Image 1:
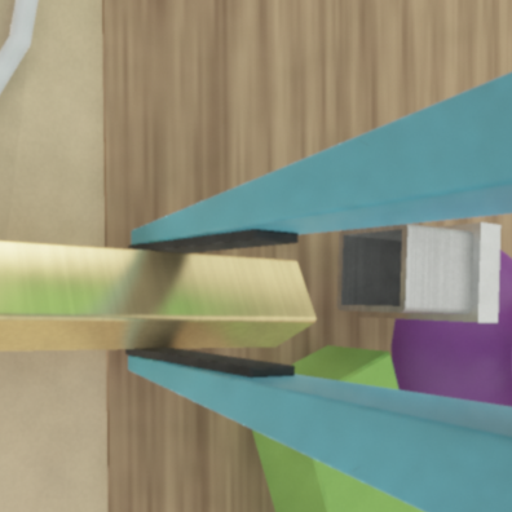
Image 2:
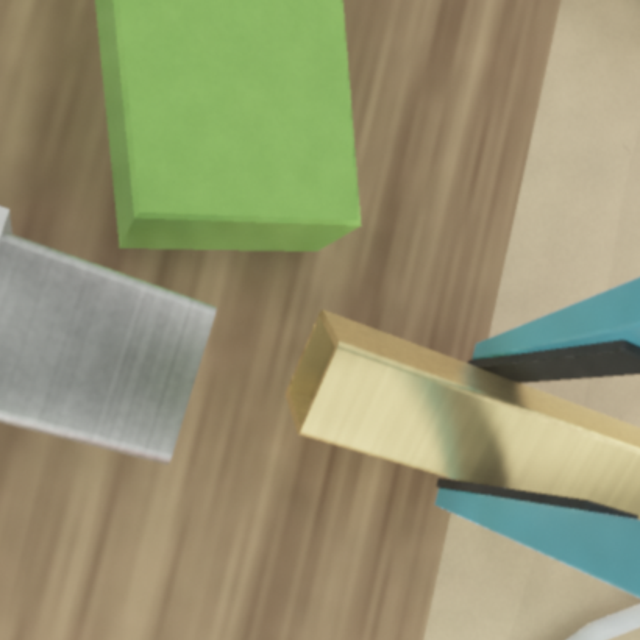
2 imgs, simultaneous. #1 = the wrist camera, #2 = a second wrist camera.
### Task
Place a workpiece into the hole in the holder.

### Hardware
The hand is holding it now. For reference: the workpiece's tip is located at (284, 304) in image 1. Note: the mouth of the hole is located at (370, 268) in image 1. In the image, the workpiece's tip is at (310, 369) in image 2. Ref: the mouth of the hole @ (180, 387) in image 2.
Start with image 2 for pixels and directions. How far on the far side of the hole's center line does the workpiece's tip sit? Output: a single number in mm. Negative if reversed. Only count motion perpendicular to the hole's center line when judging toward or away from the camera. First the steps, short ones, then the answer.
Image 2: tip at (310, 369), hole at (180, 387)
Image 1: tip at (284, 304), hole at (370, 268)
Let g be the gap along the axis, d the offset away from image 2's camera, and s the offset downward in image 2
s ≈ -7.6 mm
In image 2 it looks 16.3 mm out along the axis: 0.99 g - 0.14 d - 0.01 s = 16.3
In image 1 it looks 17.1 mm out along the axis: 0.66 g + 0.73 d + 0.15 s = 17.1
Solving: g = 17.7 mm, d = 9.0 mm
Answer: 9.0
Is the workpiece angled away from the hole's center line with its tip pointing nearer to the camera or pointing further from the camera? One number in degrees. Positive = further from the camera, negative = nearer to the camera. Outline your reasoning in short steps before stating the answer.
Tip at (310, 369)
50 mm back along its center line: (576, 457)
If it were straight, that would be at (575, 459)
The difference has a component of 0.3 px nearer to the camera
At about 3.44 px/mm, that's 0.3 / 3.44 = 0.1 mm
Its back end leans asin(0.1 / 50) = 0° that way
Answer: 0
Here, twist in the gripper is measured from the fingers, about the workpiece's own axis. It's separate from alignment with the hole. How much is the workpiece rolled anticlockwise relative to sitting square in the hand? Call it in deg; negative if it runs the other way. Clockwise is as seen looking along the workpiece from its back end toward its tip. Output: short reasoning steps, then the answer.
Across its tip, its midline runs from (291, 414) to (330, 324)
Square in the fingers, that would run from (296, 419) to (324, 321)
So it's rolled about 27° anticlockwise
Answer: 27
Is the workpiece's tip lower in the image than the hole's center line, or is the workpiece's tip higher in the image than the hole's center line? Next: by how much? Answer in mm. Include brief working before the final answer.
Tip at (310, 369), hole at (180, 387)
Gap along the axis ≈ 17.7 mm
Pushed straight in, it lands at (189, 328)
Its miss has a component of 58.3 px toward the top of the picture
Scale that way ≈ 7.69 px/mm
Offset = 58.3 / 7.69 = 7.6 mm
Answer: higher, 7.6 mm
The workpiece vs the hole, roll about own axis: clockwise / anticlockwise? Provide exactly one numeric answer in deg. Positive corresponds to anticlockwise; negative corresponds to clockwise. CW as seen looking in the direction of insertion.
27
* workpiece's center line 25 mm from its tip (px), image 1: (190, 302)
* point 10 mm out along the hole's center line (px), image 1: (337, 266)
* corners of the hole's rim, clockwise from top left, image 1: (343, 235), (402, 229), (400, 306), (341, 304)
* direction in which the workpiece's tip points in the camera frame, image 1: [0.88, 0.02, 0.47]
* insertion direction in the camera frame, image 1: [0.88, 0.03, 0.47]
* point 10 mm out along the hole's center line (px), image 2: (257, 410)
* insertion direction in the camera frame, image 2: [-0.84, -0.28, -0.46]
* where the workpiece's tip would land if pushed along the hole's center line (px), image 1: (342, 306)
